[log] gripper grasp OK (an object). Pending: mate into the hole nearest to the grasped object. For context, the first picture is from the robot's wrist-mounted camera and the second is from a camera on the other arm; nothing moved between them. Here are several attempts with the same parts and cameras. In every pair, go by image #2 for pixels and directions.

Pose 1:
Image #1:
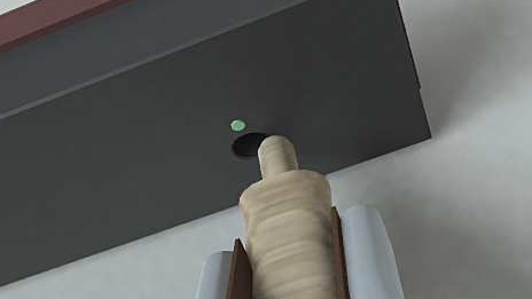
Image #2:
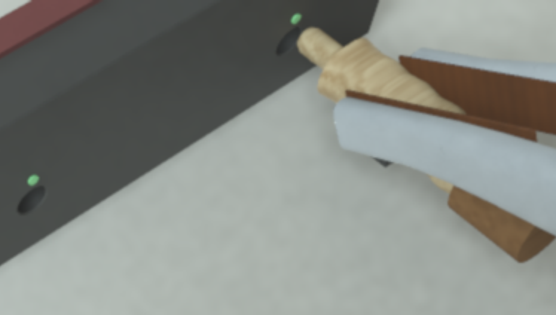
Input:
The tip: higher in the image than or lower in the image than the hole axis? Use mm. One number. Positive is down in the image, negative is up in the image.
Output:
-2.6
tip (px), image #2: x=305, y=37
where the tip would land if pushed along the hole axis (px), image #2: x=302, y=34

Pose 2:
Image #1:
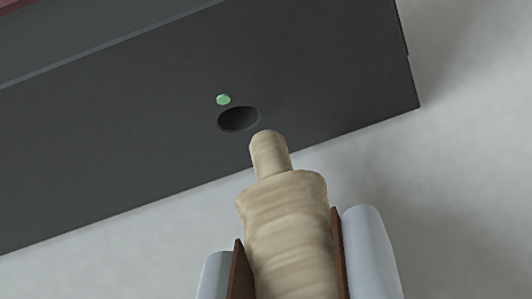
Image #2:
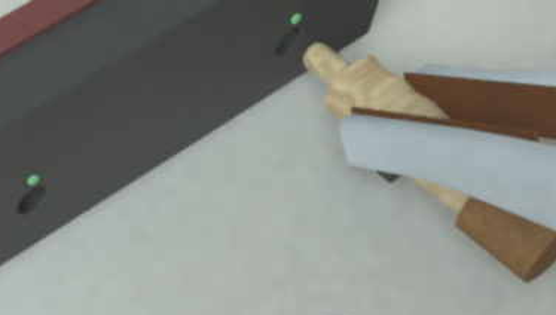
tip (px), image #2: x=311, y=52
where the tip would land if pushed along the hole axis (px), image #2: x=298, y=41

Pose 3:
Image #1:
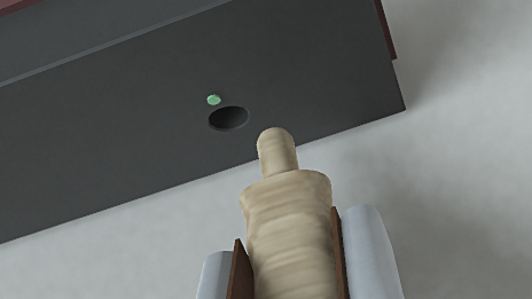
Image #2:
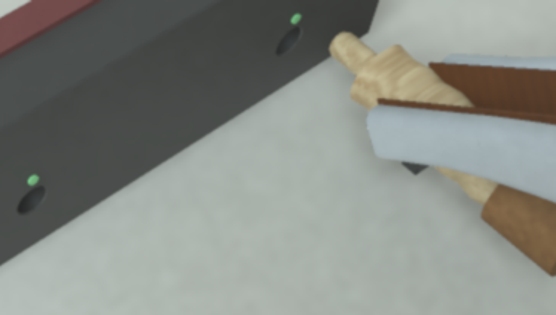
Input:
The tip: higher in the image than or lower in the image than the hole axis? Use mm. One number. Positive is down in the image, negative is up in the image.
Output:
-5.8
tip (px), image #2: x=338, y=42
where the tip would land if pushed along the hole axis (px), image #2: x=315, y=22

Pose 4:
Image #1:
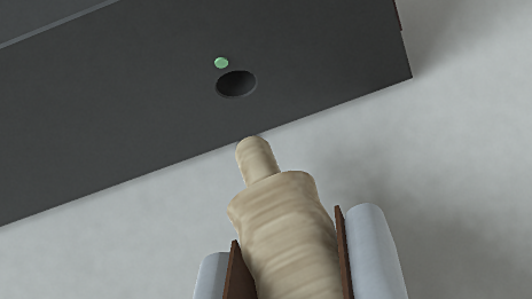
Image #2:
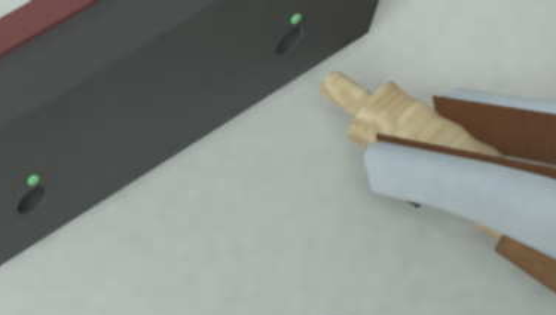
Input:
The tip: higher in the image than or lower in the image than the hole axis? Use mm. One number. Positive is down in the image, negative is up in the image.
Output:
0.9
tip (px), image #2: x=327, y=81
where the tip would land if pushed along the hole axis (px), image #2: x=287, y=46

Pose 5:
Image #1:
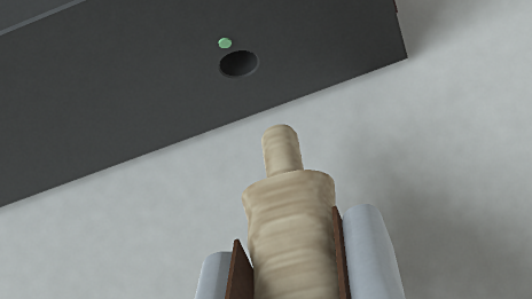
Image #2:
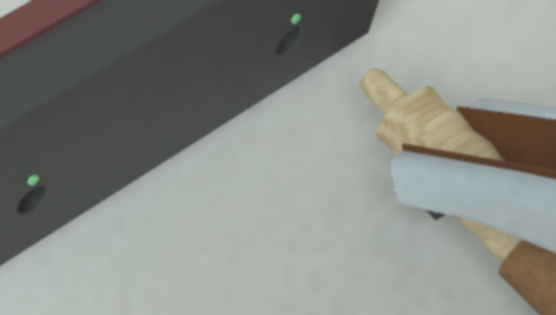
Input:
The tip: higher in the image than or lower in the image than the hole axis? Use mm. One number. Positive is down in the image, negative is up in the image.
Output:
-4.5
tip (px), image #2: x=368, y=77
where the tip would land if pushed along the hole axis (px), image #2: x=306, y=24

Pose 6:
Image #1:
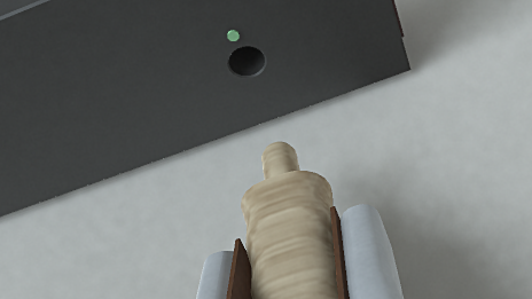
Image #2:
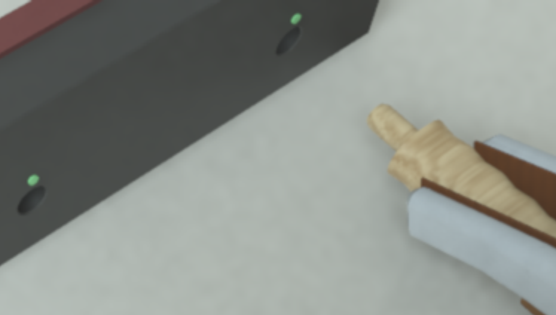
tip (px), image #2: x=375, y=113
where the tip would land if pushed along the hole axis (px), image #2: x=295, y=43
